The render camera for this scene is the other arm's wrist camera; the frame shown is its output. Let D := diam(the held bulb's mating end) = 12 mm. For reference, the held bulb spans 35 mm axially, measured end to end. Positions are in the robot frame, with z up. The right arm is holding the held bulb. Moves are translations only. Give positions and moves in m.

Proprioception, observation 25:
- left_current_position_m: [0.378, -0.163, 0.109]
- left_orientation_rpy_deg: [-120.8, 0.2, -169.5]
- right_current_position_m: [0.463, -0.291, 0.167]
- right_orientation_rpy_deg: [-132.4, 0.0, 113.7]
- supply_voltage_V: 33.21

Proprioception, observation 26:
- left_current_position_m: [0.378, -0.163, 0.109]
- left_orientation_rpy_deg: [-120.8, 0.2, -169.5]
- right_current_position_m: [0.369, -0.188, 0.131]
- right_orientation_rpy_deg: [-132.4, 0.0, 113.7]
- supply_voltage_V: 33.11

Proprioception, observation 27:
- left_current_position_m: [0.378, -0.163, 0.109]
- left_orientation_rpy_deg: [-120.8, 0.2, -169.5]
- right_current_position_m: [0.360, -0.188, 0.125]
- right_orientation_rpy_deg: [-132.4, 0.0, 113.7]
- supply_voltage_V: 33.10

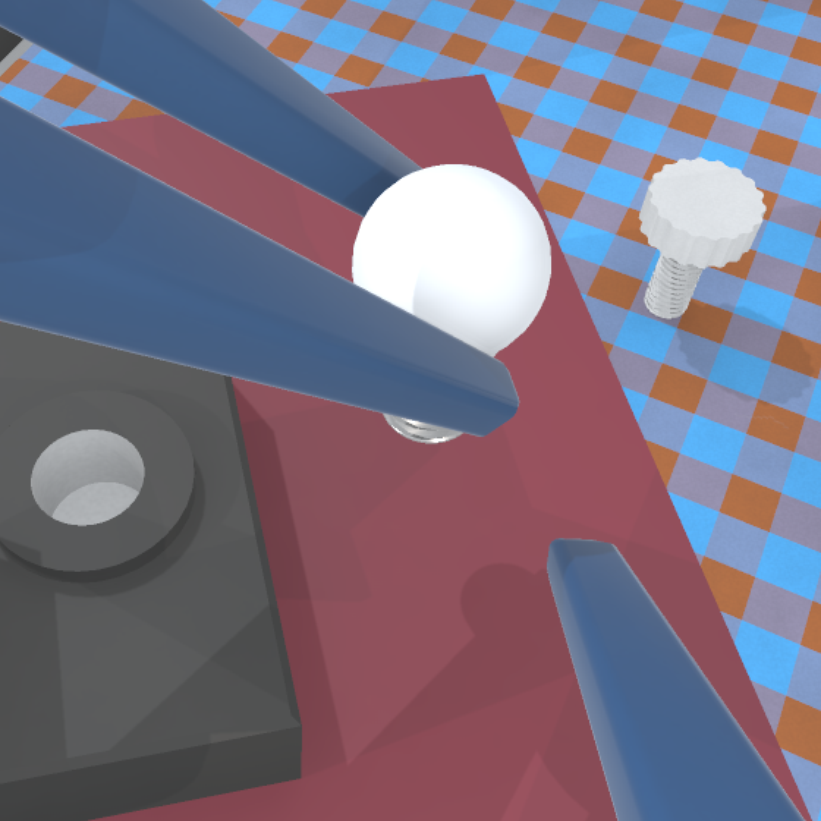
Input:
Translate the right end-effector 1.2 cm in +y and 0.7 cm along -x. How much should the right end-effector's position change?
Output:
[-0.007, 0.012, 0.000]

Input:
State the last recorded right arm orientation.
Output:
[-132.4, 0.0, 113.7]

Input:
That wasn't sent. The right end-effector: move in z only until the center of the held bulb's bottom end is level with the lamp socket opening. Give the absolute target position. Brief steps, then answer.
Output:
Now at [0.360, -0.188, 0.125]
Move by [0.000, 0.000, -0.002]
x: 0.360 + 0.000 = 0.360
y: -0.188 + 0.000 = -0.188
z: 0.125 - 0.002 = 0.123
Final answer: [0.360, -0.188, 0.123]
